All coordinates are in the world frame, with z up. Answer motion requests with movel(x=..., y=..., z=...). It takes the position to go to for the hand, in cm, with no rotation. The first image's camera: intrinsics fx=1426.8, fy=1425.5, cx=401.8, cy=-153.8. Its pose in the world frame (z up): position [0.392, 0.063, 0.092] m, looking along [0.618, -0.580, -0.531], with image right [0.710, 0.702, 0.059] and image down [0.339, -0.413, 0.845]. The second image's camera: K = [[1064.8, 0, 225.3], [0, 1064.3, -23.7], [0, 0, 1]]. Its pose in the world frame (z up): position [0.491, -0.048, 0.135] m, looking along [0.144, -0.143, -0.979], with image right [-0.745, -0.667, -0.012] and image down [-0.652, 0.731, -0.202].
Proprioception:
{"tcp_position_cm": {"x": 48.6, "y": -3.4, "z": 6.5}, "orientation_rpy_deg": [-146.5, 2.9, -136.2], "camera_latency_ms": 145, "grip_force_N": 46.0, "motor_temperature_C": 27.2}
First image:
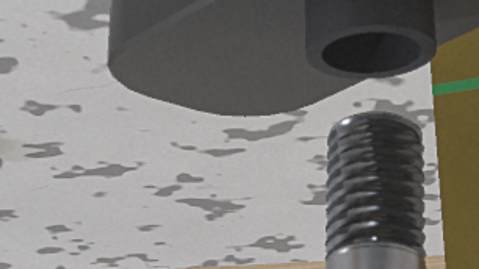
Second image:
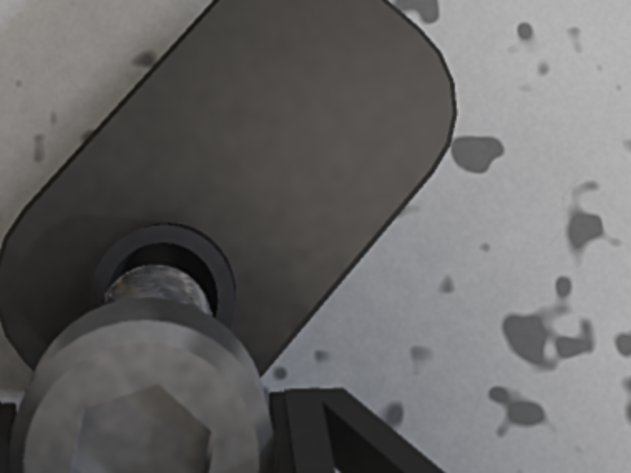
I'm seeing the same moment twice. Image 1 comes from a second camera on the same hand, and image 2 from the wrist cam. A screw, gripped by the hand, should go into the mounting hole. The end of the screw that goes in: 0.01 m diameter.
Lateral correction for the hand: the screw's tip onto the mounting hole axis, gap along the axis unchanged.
movel(x=48.7, y=-3.5, z=6.5)
